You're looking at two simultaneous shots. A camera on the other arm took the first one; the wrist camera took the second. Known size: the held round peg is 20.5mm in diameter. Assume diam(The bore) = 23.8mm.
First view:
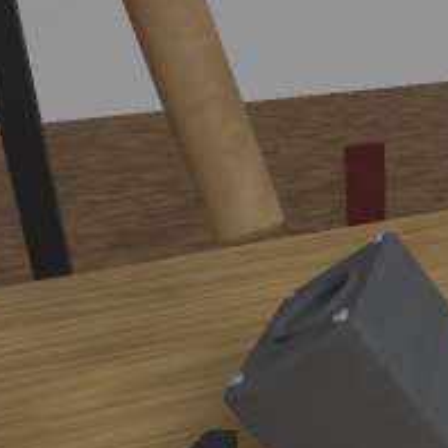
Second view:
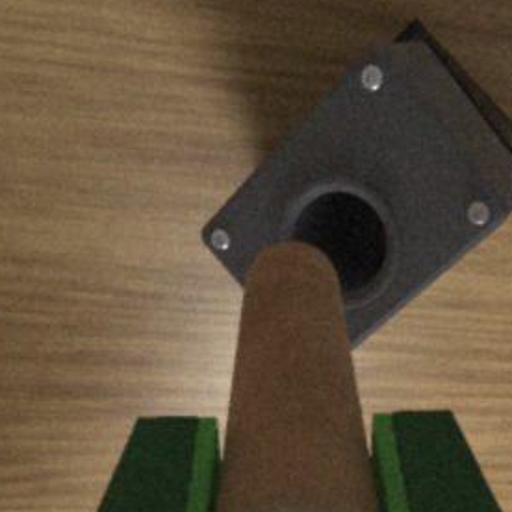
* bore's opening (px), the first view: (311, 302)
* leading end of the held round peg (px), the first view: (251, 235)
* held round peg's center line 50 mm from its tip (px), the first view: (186, 58)
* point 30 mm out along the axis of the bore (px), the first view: (245, 221)
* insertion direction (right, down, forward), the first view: [0.59, 0.77, 0.25]
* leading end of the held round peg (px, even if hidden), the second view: (291, 287)
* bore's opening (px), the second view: (336, 245)
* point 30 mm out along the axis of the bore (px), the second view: (297, 273)
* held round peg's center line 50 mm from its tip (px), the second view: (293, 374)
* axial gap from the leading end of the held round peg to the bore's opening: 26.2 mm
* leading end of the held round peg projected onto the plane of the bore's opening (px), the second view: (326, 262)
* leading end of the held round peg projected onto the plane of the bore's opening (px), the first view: (310, 307)
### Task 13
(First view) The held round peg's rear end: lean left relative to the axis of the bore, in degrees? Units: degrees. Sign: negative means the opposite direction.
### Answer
-19
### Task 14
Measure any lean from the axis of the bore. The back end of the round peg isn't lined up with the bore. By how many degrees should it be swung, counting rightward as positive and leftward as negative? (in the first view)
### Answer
-19°
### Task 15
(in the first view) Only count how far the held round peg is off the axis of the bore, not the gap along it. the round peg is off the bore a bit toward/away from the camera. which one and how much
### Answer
toward, 4.7 mm
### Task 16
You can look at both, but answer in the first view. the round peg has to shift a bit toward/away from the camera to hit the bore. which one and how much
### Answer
away, 4.7 mm
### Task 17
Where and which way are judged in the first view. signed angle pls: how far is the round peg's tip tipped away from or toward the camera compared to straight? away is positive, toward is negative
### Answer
-3°
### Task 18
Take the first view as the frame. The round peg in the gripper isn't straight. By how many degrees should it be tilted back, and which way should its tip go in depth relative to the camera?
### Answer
3°, tip away from the camera
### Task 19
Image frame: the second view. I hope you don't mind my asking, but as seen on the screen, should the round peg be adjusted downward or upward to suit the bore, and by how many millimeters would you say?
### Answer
Upward, 4.1 mm
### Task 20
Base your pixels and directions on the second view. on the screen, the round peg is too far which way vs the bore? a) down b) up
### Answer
a
